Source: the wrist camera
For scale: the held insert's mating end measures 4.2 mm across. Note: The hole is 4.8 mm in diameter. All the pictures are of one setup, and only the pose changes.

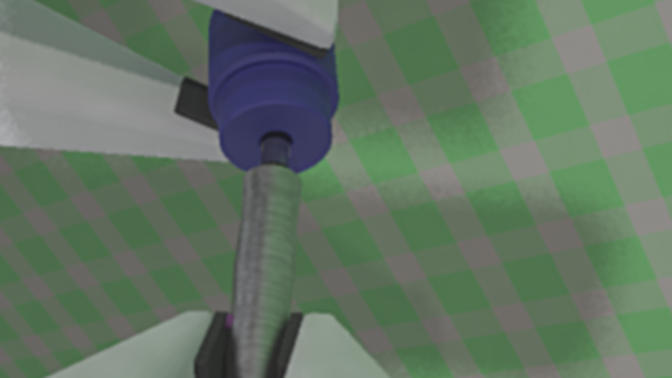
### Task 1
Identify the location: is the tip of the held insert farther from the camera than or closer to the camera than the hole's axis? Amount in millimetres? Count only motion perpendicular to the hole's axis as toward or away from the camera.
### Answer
0 mm
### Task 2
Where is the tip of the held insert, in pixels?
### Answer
(276, 146)

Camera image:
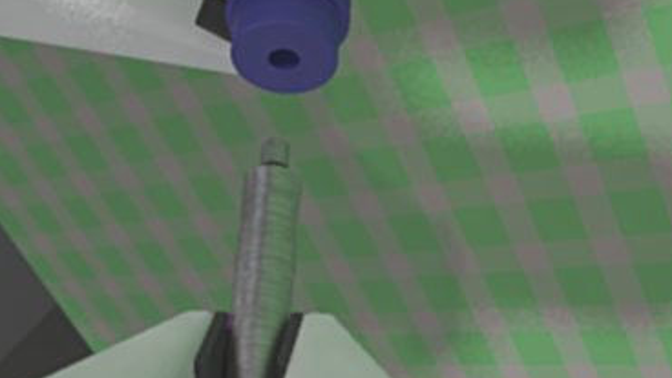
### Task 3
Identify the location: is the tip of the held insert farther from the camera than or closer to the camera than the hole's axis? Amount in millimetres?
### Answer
0 mm
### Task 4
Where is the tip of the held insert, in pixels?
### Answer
(276, 146)

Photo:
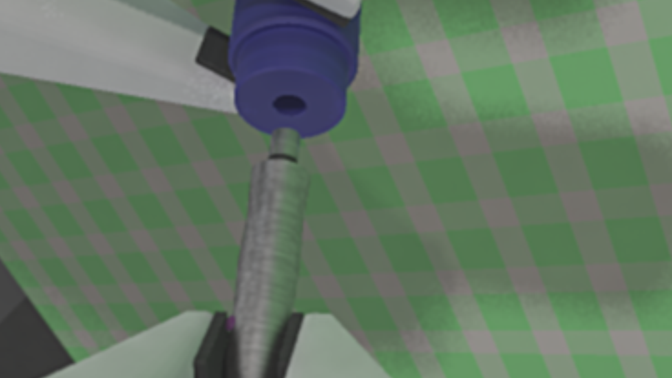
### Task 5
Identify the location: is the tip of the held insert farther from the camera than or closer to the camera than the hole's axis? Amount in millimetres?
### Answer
1 mm closer
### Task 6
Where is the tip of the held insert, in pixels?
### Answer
(286, 135)

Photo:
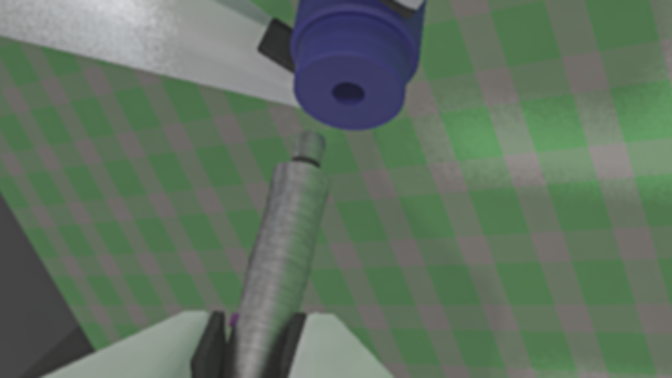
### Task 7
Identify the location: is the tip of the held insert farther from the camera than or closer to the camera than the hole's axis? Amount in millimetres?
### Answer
1 mm farther
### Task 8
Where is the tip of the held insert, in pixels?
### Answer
(312, 138)

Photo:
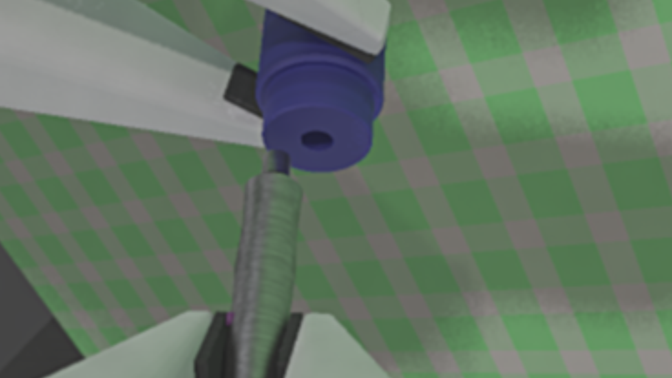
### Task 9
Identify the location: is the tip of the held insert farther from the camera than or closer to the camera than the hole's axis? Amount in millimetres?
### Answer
1 mm farther
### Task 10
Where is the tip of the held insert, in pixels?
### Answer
(277, 158)

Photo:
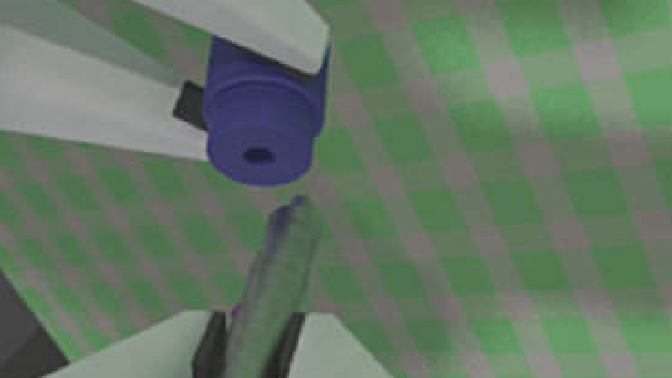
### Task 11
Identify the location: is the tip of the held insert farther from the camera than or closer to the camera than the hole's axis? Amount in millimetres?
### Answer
3 mm farther
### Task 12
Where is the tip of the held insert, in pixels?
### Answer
(301, 206)

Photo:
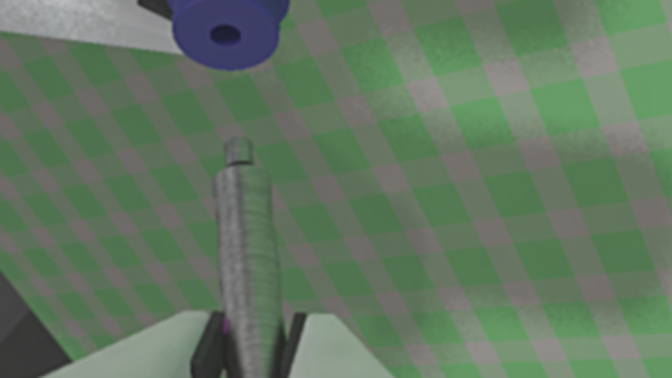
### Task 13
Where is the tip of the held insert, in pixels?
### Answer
(238, 145)
